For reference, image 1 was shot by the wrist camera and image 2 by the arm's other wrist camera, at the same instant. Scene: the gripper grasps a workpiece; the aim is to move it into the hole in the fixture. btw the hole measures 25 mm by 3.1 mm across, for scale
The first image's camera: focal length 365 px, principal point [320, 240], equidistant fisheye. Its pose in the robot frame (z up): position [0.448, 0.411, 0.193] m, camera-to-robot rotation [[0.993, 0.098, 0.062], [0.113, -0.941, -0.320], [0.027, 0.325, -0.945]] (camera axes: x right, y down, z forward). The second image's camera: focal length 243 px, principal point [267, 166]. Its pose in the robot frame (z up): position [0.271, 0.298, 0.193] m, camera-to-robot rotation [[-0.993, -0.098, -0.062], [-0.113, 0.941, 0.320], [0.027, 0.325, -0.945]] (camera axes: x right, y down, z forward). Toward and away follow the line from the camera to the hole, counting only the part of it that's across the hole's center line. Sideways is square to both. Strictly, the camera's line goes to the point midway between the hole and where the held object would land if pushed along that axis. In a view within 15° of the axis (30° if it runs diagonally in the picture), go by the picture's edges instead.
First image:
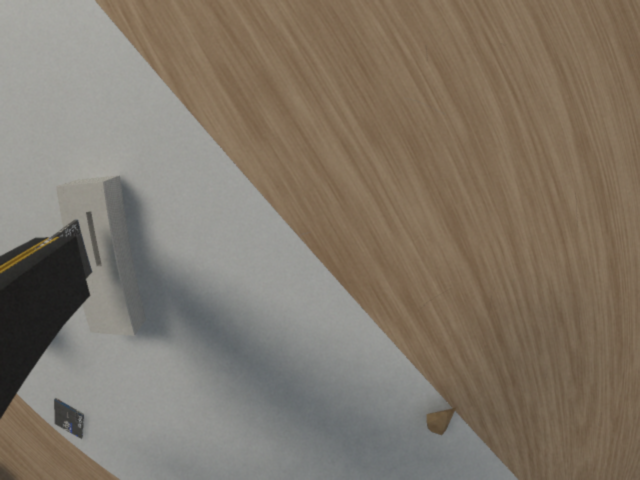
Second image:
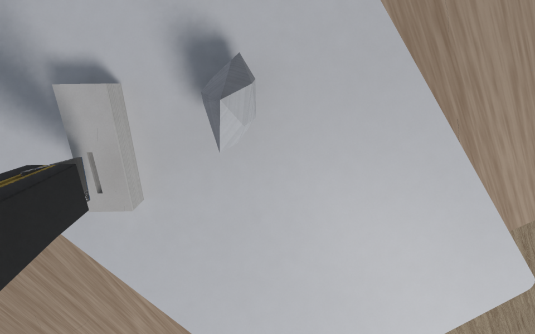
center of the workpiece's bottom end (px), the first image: [83, 246]
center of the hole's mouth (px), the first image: [93, 239]
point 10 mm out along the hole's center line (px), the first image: [81, 247]
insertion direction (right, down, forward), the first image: [-0.03, -0.32, 0.95]
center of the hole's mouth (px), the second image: [94, 173]
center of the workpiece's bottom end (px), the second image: [84, 179]
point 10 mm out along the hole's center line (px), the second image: [82, 180]
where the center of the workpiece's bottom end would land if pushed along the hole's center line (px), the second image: [94, 173]
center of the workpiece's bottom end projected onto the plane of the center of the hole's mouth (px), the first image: [93, 239]

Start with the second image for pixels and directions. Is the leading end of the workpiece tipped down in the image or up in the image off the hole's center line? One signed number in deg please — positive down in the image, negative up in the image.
5

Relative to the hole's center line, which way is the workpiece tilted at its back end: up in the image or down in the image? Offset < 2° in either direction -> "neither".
up

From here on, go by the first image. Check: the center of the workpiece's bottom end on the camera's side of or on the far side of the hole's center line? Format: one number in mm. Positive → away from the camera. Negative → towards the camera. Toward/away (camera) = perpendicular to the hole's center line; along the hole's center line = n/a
0.0
